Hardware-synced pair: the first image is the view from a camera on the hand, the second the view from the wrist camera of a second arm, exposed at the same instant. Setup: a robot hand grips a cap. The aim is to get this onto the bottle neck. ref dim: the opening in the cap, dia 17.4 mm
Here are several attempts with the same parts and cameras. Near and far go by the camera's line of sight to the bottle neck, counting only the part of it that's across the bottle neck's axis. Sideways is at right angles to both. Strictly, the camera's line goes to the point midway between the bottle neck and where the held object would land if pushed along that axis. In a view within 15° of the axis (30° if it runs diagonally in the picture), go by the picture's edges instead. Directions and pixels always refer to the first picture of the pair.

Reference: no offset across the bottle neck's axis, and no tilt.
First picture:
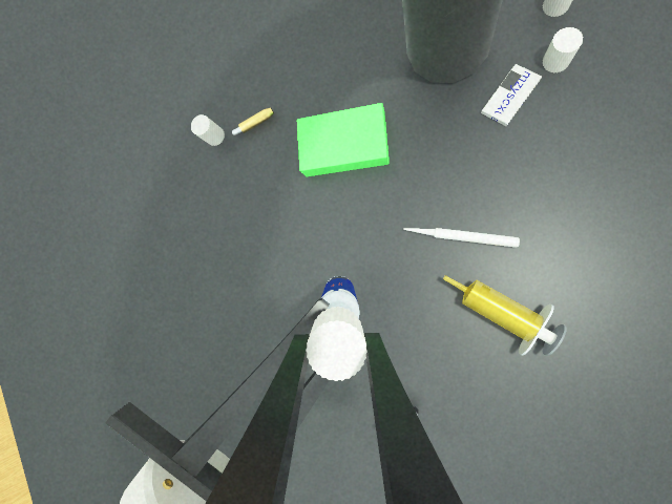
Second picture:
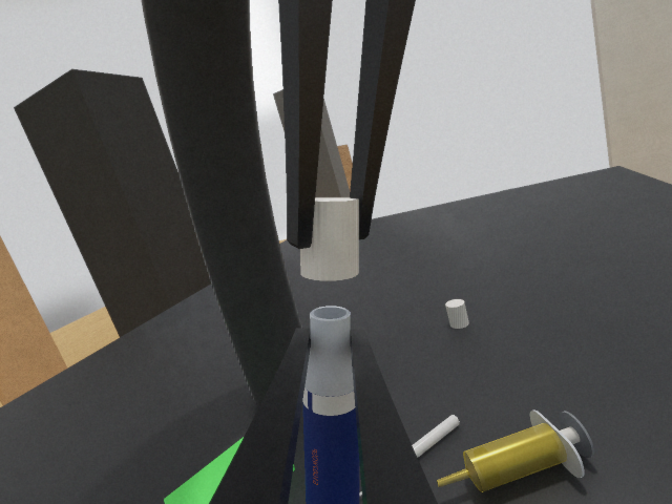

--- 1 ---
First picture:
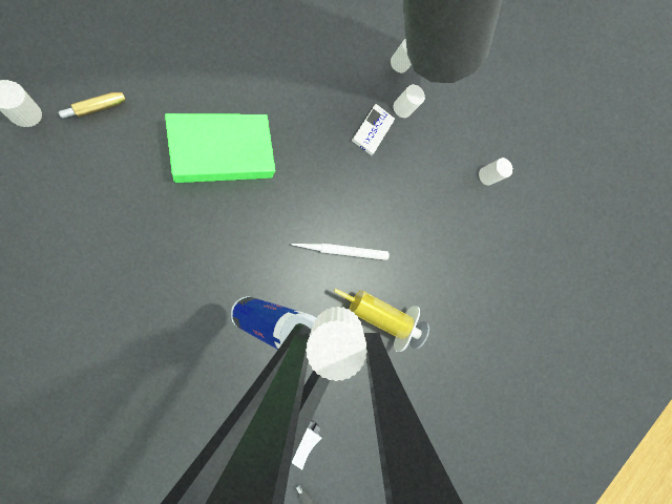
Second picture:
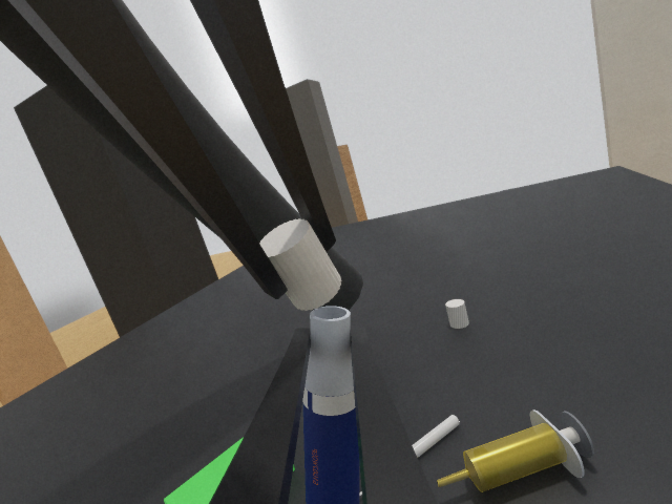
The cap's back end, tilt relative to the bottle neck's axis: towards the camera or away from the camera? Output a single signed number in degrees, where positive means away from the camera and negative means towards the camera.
-30
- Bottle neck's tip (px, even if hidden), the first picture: (329, 347)
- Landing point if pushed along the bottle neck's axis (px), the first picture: (328, 328)
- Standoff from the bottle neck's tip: 7 mm

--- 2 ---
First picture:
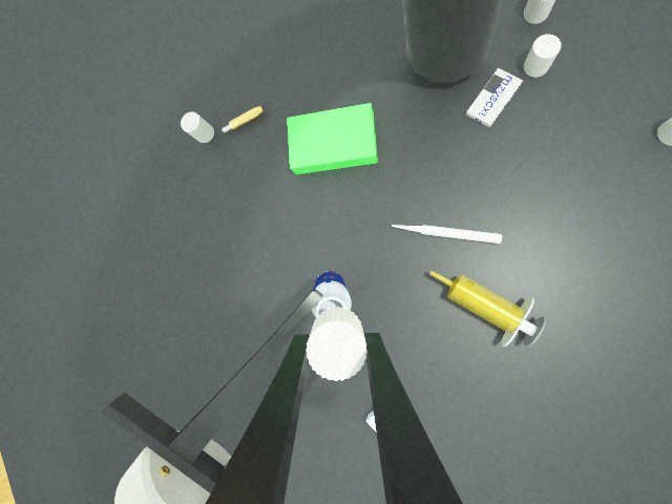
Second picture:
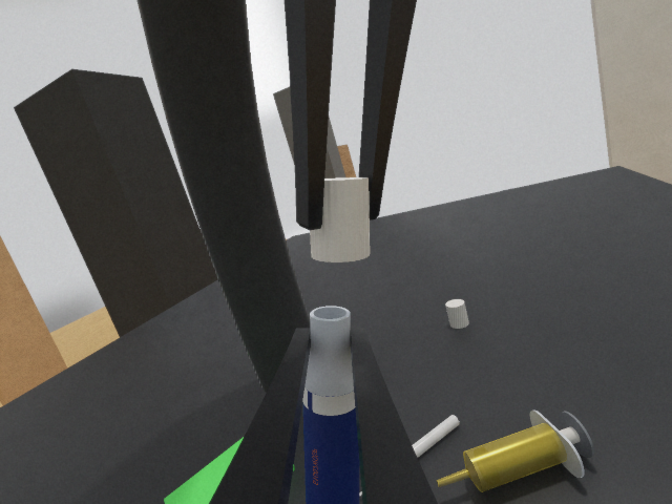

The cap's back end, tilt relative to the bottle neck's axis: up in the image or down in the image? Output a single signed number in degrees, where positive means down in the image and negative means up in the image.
0
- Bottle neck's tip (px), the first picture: (331, 312)
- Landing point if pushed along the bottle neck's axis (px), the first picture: (336, 320)
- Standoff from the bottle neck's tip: 24 mm

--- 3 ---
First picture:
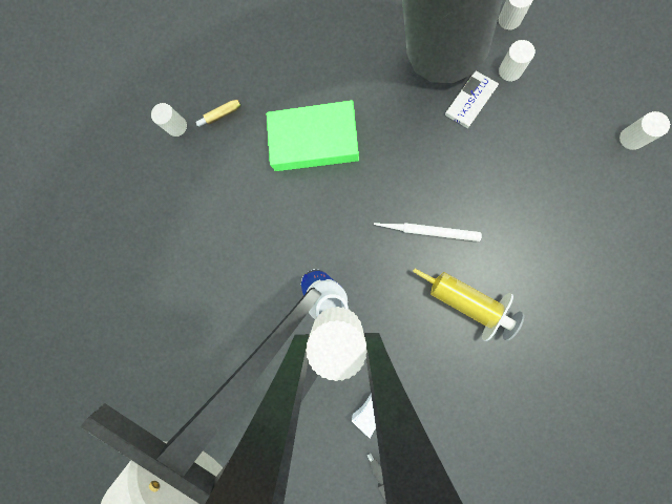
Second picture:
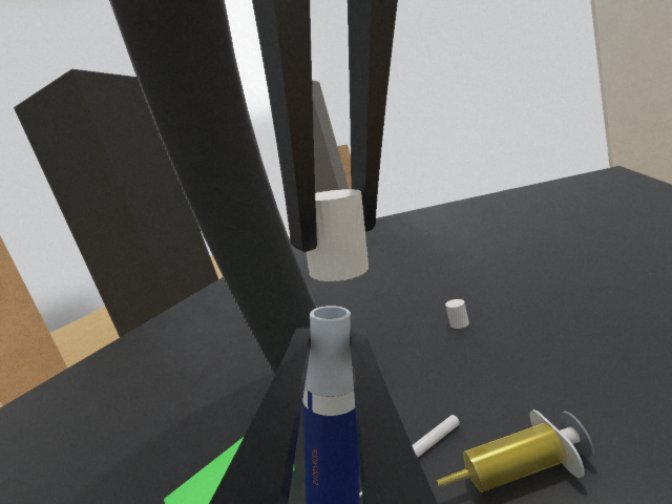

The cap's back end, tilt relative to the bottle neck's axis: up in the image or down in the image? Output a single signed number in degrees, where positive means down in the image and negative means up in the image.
0
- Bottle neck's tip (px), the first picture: (332, 310)
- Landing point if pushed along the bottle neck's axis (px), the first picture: (332, 322)
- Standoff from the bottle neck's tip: 18 mm

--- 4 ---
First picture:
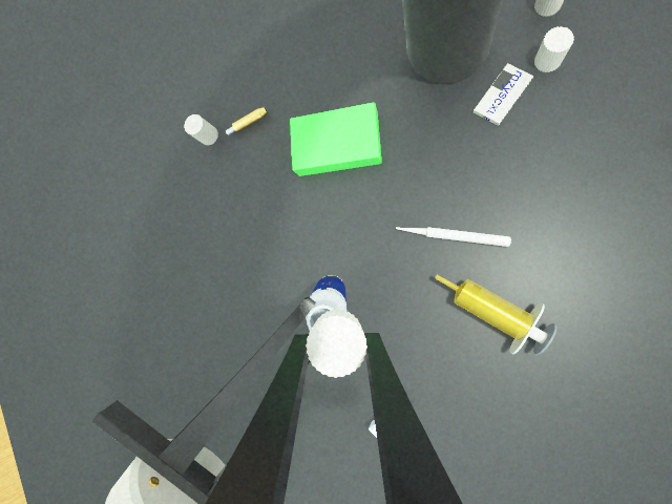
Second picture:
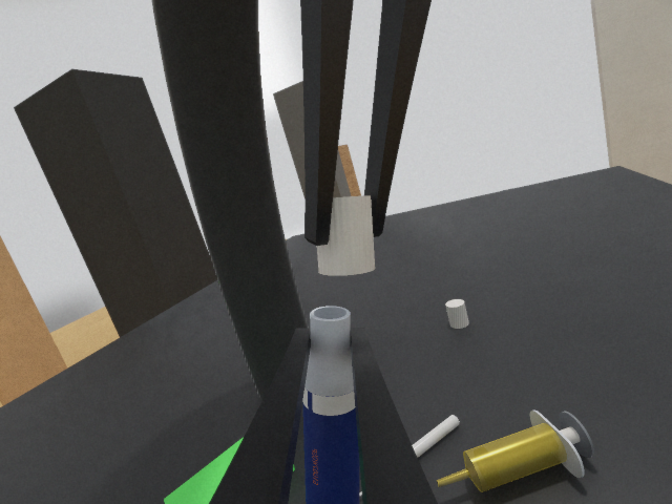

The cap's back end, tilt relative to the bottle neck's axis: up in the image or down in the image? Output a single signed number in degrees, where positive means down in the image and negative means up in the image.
-6
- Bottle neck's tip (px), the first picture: (323, 321)
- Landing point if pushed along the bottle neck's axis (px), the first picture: (337, 325)
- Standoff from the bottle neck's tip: 17 mm
